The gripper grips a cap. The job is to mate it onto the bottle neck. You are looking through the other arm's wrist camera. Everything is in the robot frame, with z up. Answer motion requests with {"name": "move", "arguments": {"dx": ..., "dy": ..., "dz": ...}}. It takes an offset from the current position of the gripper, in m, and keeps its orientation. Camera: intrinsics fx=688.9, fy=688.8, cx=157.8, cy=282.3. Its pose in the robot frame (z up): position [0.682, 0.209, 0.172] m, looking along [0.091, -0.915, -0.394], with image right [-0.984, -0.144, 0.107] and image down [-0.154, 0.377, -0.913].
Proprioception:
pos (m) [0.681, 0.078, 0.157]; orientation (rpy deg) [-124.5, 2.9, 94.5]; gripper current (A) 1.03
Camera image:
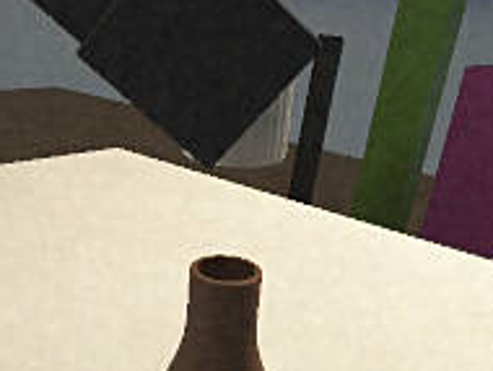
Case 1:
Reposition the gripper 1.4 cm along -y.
{"name": "move", "arguments": {"dx": 0.000, "dy": -0.014, "dz": 0.000}}
